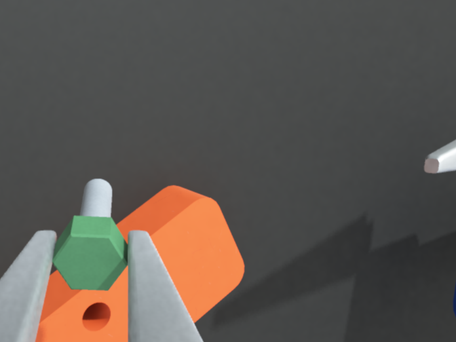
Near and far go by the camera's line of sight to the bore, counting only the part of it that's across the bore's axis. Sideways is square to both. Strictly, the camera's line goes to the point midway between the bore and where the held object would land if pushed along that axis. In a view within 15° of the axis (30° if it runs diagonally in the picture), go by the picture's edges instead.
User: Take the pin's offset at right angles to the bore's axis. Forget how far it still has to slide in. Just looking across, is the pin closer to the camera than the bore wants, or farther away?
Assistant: closer

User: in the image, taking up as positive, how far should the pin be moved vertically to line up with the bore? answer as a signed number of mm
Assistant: -32.5 mm

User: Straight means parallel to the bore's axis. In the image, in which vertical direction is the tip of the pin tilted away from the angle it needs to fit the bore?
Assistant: Up

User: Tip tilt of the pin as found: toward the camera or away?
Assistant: As found, the tip is tilted 14° away from the camera.

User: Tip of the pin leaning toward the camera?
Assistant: No

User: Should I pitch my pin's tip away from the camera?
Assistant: No.
